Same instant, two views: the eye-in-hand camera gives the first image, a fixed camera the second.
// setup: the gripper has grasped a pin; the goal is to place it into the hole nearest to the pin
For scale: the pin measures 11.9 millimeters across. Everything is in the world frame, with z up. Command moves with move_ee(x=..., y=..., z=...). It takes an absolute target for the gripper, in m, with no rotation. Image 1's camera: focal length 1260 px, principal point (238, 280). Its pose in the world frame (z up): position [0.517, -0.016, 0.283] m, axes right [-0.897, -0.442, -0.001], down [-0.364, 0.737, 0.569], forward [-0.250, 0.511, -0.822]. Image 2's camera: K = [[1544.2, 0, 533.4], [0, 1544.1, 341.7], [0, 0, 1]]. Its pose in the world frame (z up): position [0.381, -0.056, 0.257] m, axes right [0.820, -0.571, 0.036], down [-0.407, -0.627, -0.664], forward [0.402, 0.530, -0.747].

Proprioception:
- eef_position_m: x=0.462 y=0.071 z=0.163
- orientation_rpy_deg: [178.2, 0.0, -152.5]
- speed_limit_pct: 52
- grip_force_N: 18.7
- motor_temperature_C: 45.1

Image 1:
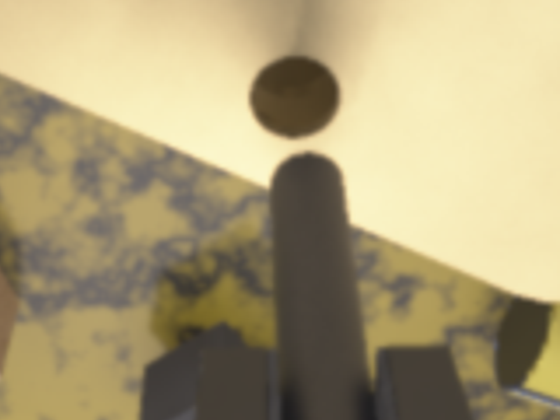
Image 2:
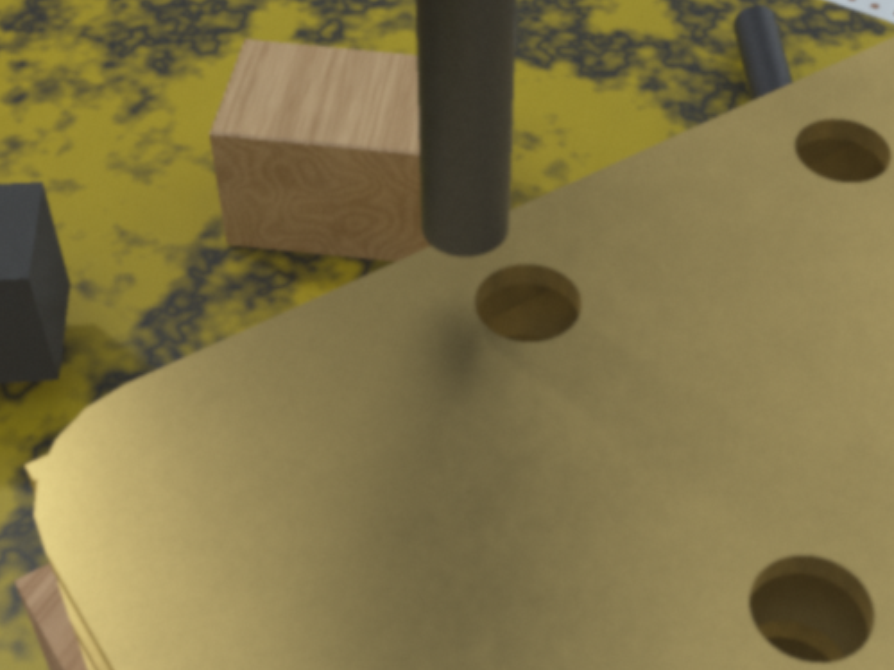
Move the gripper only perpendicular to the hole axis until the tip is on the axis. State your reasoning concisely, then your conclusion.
Now at x=0.462 y=0.071 z=0.163
Move by x=0.006 y=-0.007 z=0.000
x: 0.462 + 0.006 = 0.468
y: 0.071 - 0.007 = 0.064
z: 0.163 + 0.000 = 0.163
Final answer: move_ee(x=0.468, y=0.064, z=0.163)
